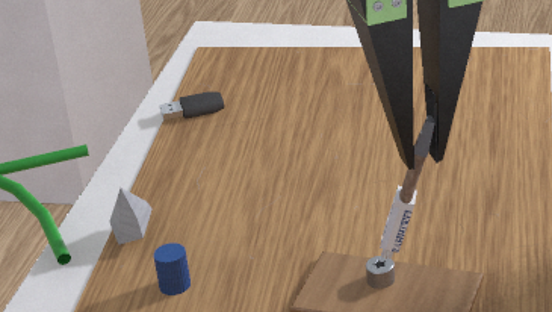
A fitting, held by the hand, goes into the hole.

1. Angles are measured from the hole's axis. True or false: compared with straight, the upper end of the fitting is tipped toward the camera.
True
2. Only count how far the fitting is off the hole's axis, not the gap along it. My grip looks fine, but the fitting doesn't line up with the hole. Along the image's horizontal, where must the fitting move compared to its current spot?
To the left of it.
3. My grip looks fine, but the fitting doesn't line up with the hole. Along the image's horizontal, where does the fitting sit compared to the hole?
To the right of it.
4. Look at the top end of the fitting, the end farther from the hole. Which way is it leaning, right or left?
Right
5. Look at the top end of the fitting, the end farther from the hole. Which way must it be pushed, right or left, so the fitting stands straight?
Left
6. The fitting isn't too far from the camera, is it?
No, it isn't.
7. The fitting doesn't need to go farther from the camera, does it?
Yes, it does.
